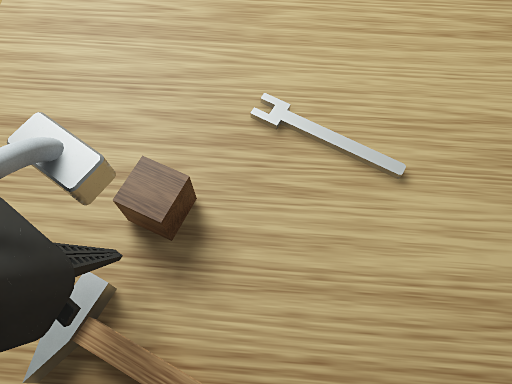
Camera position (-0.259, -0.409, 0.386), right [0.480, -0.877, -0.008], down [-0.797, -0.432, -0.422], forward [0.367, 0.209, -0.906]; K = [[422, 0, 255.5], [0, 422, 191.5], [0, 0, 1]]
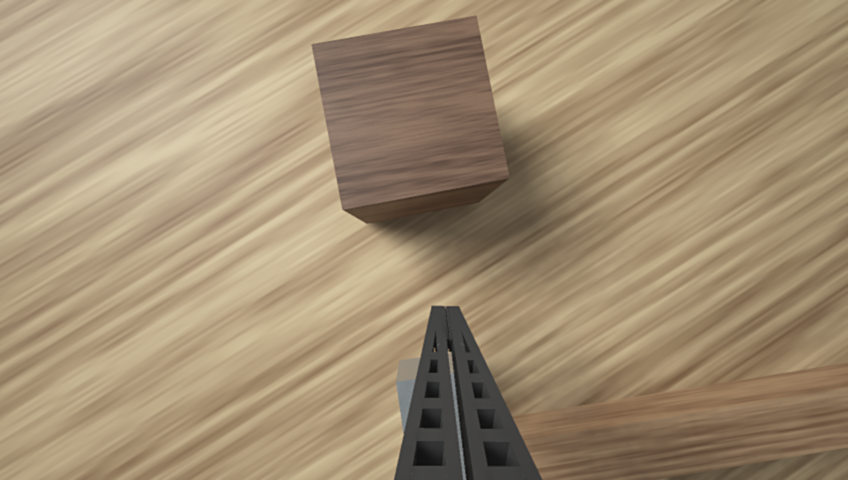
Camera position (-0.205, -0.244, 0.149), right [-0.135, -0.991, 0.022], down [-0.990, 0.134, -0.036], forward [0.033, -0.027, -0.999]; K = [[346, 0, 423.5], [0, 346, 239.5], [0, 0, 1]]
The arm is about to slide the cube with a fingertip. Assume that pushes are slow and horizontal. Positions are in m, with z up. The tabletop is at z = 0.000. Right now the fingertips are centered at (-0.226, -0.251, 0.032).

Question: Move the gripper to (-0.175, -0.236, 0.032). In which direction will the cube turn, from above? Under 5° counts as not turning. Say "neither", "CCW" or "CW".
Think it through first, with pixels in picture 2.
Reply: The push goes from (444, 311) to (380, 169).
In picture 2, it goes mostly up.
The center of mass is at (411, 138). Projected to the push's height, it's at (411, 131).
The push's line passes left of the center of mass.
Pushing up, left of the center of mass, turns it clockwise.
Answer: CW
